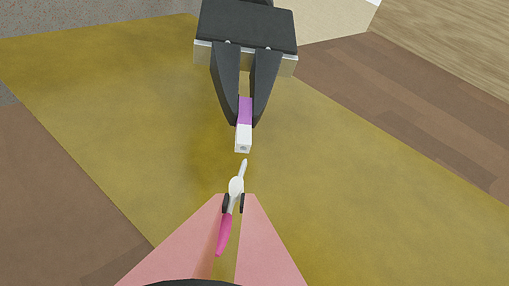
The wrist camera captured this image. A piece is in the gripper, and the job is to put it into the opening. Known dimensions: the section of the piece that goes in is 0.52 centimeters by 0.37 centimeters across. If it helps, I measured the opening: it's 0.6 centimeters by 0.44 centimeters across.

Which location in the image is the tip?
(245, 159)
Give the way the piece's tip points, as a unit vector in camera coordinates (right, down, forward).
[0.24, -0.76, 0.60]
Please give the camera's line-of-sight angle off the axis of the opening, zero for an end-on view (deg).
58
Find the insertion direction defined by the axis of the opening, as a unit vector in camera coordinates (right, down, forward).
[0.00, -0.83, 0.56]
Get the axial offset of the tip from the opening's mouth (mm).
8.8
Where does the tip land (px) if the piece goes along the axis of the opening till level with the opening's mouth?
(245, 148)
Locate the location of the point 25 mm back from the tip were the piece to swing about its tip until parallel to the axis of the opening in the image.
(245, 194)
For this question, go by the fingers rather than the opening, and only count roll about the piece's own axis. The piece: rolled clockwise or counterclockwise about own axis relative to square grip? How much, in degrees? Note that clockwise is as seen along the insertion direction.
Unclear from this view: somewhere between 22° clockwise and 35° counterclockwise. A closer look or another angle would help.
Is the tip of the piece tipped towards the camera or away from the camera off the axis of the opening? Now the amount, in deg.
3° away
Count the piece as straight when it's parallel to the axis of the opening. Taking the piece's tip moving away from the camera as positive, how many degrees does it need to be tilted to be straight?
-3°
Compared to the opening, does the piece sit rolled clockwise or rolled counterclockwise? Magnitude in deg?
Can't tell exactly from this view: somewhere between 32° clockwise and 25° counterclockwise. I'd look again from closer, or from another side.
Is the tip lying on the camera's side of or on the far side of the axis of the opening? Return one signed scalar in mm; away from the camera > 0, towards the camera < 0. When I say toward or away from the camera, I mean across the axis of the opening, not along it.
-0.6
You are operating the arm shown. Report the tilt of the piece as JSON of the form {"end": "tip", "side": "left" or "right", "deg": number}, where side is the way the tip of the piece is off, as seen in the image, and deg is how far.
{"end": "tip", "side": "right", "deg": 14}
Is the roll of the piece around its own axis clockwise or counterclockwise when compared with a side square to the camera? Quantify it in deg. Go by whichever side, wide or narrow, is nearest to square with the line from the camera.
Unclear from this view: somewhere between 14° clockwise and 43° counterclockwise. I'd look again from closer, or from another side.
